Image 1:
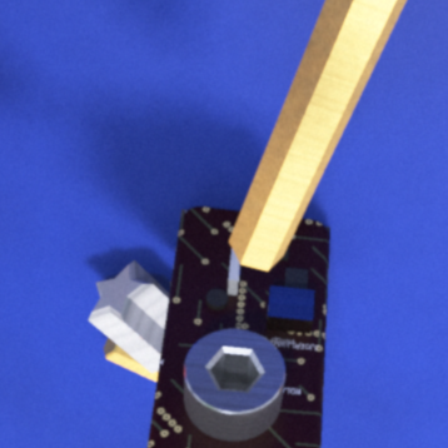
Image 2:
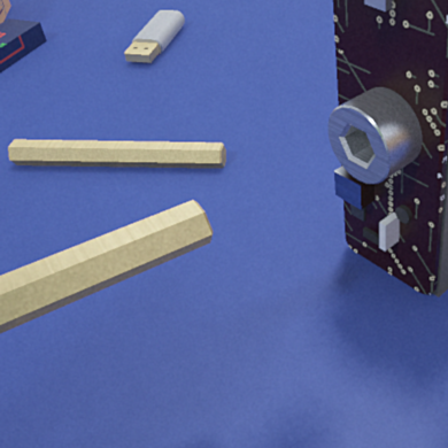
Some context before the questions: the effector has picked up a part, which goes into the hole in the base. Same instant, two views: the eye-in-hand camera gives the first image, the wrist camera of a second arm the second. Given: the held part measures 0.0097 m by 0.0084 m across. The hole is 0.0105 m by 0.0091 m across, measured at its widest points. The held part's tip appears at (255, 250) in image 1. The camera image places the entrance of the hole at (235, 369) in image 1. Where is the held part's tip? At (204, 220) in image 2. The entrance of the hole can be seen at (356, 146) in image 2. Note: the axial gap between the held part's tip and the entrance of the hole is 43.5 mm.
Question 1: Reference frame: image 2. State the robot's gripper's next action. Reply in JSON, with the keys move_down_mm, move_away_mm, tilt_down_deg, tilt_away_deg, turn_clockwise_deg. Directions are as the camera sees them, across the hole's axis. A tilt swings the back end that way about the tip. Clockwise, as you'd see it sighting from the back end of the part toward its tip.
{"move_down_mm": 2.9, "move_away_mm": -0.1, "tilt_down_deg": 8, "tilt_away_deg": -9, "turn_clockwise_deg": -1}
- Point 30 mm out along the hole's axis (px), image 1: (241, 285)
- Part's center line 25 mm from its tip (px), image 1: (298, 153)
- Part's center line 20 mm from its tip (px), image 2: (106, 261)
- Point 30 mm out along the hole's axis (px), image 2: (262, 202)
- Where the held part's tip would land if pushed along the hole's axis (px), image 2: (350, 136)
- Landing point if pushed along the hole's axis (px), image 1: (244, 378)
